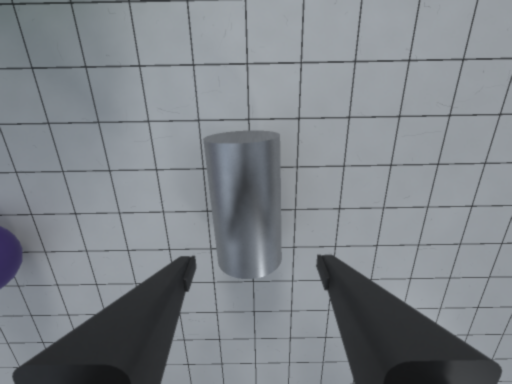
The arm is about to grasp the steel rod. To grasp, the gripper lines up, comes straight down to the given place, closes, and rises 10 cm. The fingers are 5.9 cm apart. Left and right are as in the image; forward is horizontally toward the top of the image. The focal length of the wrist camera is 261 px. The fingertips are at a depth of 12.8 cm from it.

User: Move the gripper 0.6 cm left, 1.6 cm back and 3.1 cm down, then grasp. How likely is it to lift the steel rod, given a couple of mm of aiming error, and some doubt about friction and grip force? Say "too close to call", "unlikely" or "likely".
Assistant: too close to call

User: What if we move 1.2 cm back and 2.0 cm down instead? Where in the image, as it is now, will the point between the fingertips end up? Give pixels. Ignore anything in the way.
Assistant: [256, 256]
